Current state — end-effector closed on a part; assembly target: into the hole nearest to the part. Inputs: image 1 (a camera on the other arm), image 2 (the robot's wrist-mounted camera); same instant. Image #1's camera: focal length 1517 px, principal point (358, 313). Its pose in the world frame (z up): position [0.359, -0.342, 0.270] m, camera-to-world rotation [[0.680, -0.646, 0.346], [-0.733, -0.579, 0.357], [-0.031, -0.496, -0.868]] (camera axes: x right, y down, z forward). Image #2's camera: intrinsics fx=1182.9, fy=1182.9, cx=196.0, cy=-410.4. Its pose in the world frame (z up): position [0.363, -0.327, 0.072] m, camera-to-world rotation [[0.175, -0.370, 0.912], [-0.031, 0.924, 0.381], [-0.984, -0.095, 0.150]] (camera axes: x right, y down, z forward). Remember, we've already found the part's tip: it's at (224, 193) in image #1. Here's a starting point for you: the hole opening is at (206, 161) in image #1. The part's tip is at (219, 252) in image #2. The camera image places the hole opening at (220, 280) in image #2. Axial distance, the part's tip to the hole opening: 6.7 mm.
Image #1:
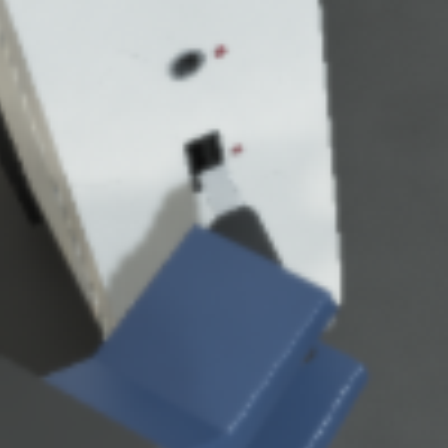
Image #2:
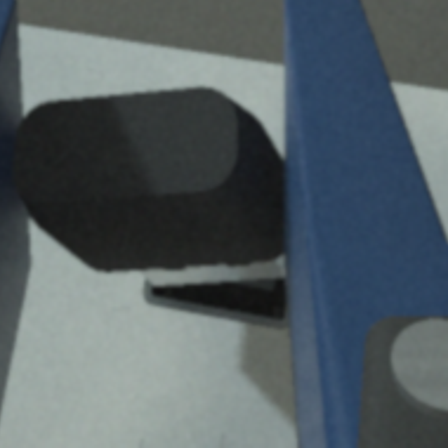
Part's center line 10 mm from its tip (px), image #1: (242, 238)
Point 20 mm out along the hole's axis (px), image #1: (262, 258)
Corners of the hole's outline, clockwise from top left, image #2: (160, 240), (290, 264), (284, 321), (149, 296)
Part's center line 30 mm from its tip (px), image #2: (124, 144)
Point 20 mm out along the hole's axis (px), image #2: (217, 189)
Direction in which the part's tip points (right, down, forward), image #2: [0.23, 0.65, 0.72]
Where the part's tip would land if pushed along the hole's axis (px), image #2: (221, 280)
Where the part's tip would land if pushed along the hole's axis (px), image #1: (206, 162)
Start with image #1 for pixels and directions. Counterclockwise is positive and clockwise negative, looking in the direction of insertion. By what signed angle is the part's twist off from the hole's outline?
+10°
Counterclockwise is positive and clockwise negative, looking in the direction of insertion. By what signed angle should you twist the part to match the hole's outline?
-10°
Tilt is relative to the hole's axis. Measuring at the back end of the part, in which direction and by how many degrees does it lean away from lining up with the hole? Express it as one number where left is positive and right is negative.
+6°
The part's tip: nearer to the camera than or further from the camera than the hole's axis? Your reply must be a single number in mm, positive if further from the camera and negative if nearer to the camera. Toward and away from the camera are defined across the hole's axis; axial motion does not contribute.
0.0
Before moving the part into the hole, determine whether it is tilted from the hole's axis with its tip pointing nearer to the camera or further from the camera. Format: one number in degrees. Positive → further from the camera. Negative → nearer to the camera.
12
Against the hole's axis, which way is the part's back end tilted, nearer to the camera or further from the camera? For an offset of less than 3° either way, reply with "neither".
Nearer
